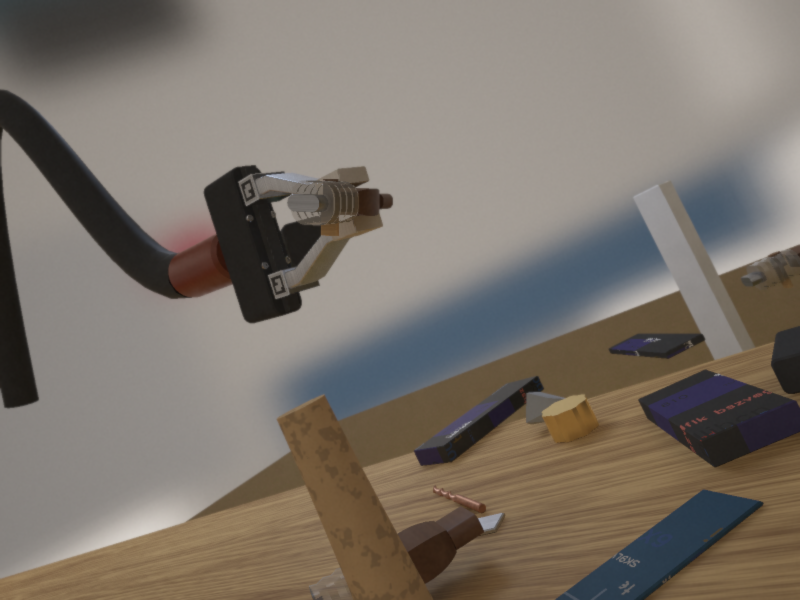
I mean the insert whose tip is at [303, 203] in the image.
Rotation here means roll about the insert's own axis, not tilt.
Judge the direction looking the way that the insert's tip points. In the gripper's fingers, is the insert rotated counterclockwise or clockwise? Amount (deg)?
Counterclockwise, 19 degrees

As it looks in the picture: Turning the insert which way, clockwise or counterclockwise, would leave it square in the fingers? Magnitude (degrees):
Counterclockwise, 19 degrees

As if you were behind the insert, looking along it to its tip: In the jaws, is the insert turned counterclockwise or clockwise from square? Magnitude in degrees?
Counterclockwise, 19 degrees

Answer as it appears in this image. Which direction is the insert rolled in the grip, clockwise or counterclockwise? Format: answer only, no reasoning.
Clockwise
